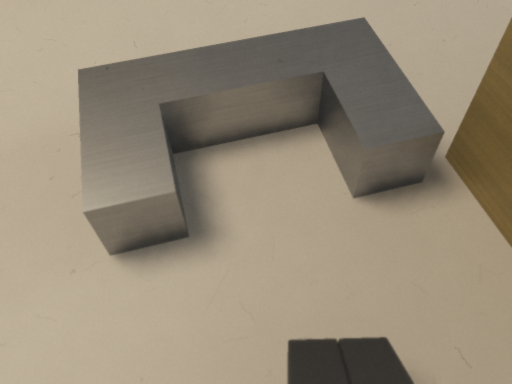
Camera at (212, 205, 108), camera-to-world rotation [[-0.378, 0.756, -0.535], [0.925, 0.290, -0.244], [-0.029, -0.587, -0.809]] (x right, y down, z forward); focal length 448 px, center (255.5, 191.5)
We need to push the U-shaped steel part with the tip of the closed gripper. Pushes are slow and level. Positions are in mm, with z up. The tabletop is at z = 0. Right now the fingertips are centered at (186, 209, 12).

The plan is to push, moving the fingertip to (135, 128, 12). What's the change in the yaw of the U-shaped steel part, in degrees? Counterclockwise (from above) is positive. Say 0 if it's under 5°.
-38

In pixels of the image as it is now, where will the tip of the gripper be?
(129, 113)

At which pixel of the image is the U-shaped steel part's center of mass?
(244, 114)

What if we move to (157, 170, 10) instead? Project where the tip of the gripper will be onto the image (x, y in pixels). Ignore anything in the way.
(221, 212)
